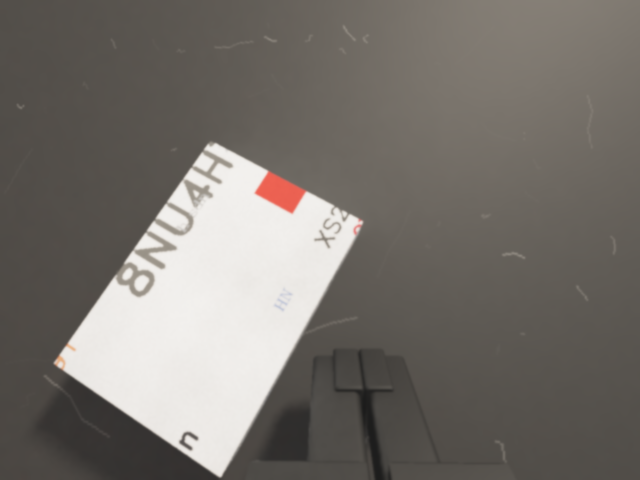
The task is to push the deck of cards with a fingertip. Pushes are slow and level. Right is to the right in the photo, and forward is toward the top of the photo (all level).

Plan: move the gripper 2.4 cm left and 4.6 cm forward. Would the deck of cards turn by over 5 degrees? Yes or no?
Yes

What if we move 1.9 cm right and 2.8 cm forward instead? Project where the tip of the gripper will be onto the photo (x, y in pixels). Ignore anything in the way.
(411, 280)

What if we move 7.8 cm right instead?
(607, 370)

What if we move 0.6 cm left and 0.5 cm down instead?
(338, 367)

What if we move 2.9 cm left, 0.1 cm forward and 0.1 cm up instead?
(265, 365)

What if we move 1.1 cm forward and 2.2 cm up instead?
(364, 339)
